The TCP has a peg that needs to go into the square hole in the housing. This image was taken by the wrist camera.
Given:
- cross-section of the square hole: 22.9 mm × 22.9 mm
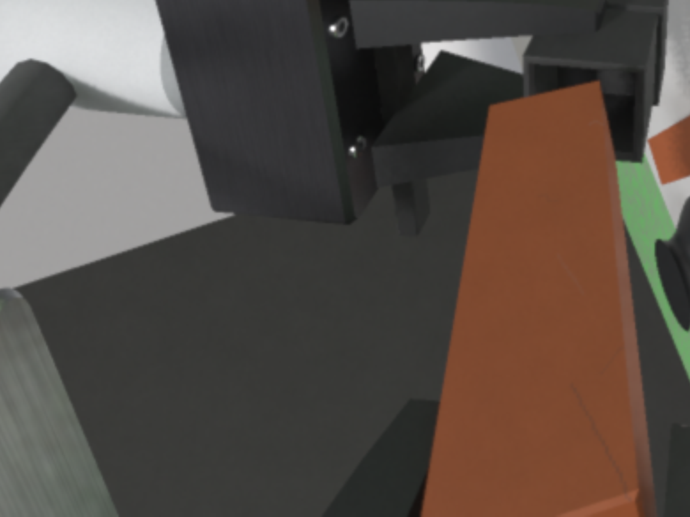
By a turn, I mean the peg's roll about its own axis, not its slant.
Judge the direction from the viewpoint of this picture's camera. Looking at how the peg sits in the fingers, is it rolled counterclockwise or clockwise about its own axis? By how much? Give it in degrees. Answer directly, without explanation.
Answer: counterclockwise, 11 degrees
